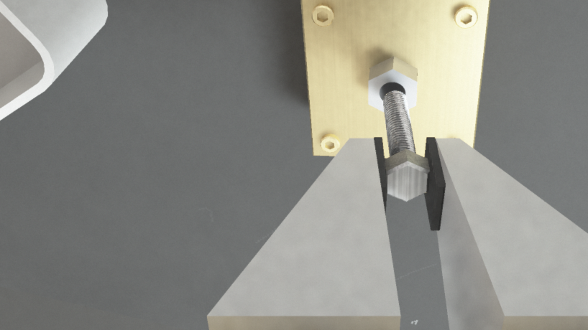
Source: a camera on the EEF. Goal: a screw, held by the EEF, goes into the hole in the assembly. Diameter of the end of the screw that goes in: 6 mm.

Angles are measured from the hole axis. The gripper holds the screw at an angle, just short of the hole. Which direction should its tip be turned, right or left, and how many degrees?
Right, 7 degrees

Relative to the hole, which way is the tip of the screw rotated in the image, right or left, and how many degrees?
Left, 7 degrees

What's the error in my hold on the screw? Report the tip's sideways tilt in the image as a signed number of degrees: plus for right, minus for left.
-7°

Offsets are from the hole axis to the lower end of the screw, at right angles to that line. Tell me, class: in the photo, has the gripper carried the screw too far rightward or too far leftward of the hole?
It has carried it too far rightward.

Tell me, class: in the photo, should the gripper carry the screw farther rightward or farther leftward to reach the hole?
It should carry it farther leftward.

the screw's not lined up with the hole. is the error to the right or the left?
to the right

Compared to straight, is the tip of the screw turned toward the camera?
No

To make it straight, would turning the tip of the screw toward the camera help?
Yes
